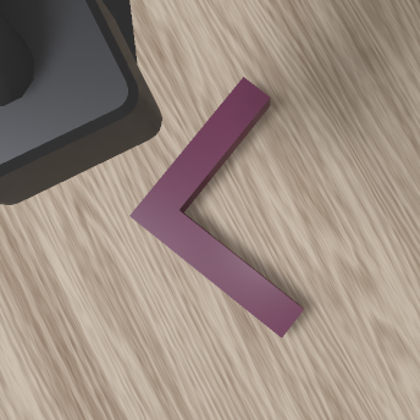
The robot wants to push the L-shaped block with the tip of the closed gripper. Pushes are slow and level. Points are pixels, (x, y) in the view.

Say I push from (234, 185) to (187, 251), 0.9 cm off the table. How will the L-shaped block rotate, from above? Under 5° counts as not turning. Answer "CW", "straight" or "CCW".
straight
